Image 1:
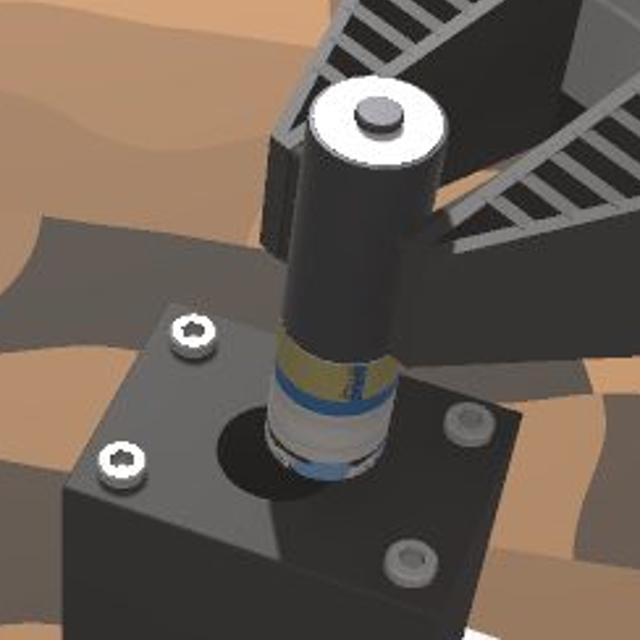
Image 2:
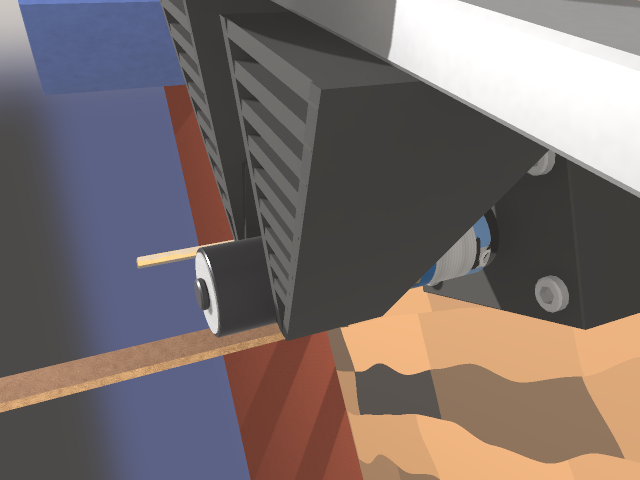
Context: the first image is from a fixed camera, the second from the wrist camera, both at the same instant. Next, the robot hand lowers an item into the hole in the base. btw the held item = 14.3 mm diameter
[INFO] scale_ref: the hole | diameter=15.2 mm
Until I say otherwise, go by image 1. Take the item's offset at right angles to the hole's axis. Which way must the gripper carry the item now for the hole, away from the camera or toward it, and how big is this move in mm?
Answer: Away from the camera, 1 mm.
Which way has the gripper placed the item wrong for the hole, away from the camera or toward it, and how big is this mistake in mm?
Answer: Toward the camera, 1 mm.
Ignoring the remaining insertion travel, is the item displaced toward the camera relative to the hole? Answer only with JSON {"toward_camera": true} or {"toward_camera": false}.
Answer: {"toward_camera": true}
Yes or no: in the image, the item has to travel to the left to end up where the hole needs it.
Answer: Yes
